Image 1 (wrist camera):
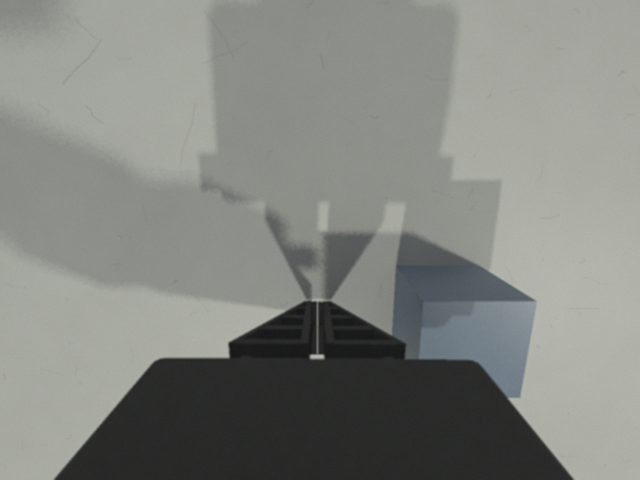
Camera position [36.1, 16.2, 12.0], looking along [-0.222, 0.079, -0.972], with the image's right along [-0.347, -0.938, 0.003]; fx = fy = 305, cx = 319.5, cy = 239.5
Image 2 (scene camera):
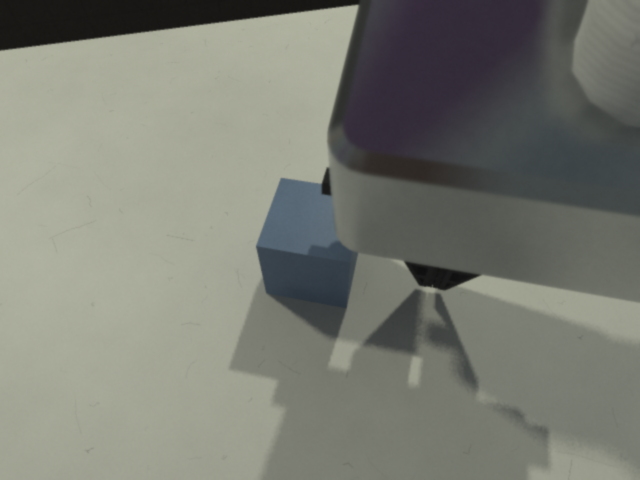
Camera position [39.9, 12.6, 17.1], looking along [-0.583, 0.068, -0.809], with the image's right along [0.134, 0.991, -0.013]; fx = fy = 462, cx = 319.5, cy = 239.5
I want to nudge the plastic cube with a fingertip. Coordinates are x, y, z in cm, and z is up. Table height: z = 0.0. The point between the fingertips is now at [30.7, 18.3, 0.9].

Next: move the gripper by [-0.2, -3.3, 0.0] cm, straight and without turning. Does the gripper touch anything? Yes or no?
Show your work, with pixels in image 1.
Path of the gripper's tip: [317, 315] to [397, 292]
Height above the table: 0.9 cm to 0.9 cm
After 1.8 cm, a finger hits the plastic cube at [423, 306].
Answer: Yes
